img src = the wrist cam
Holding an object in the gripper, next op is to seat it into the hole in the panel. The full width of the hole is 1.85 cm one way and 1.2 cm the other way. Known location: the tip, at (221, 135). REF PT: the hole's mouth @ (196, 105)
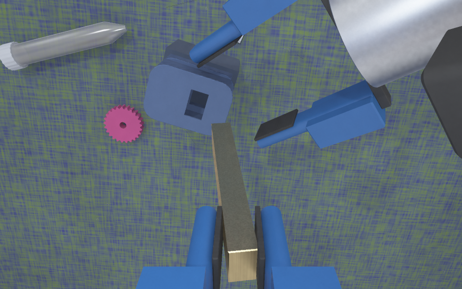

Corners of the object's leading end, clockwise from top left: (211, 123), (229, 122), (229, 146), (212, 147)
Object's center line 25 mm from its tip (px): (224, 157)
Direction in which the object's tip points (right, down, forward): [-0.13, -0.54, 0.83]
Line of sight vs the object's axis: 31°
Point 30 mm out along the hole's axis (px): (190, 120)
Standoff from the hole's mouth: 1.70 cm
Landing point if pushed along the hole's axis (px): (222, 126)
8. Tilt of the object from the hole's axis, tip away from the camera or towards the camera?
Towards
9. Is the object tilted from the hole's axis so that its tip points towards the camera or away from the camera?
Towards
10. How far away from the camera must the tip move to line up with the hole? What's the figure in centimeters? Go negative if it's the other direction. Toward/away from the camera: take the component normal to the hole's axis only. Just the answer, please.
-0.97
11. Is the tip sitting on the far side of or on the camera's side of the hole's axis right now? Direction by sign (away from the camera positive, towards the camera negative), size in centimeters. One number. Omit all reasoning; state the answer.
0.97
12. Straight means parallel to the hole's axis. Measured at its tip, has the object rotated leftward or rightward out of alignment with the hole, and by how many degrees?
Leftward, 10°
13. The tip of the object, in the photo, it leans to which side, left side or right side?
left
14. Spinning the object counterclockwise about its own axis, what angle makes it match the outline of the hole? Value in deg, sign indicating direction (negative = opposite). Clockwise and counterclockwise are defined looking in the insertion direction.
-18
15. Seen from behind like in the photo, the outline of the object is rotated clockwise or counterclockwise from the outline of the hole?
counterclockwise
